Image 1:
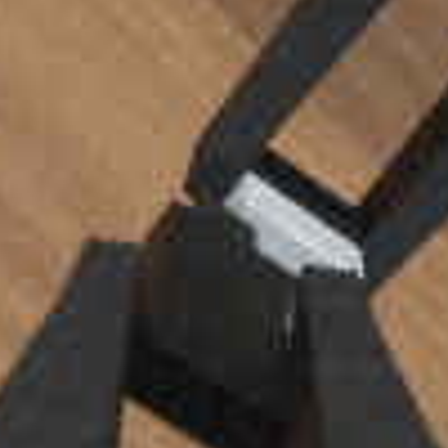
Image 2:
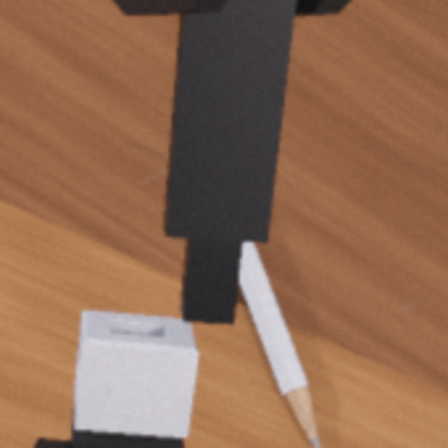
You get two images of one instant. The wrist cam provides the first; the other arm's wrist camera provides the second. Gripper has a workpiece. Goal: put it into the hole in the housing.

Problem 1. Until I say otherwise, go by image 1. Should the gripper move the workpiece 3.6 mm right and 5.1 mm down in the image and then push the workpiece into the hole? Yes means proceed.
Yes. It's already straight, so go ahead.
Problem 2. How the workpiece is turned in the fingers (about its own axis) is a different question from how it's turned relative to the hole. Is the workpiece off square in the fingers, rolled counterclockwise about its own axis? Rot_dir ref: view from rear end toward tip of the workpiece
No
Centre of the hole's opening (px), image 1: (267, 287)
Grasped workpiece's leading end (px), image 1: (216, 225)
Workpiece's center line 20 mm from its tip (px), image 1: (212, 306)
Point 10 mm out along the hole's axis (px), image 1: (265, 325)
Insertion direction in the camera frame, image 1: [-0.01, -0.27, 0.96]
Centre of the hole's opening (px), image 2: (138, 328)
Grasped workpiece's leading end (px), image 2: (206, 318)
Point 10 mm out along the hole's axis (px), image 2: (150, 222)
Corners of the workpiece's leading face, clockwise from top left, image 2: (179, 311), (230, 314), (234, 325), (182, 322)
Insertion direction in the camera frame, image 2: [-0.12, 0.90, 0.42]
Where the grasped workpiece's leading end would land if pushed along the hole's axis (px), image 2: (203, 341)
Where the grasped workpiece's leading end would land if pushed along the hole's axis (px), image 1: (217, 218)
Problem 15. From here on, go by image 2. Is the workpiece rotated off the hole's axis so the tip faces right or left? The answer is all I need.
Right
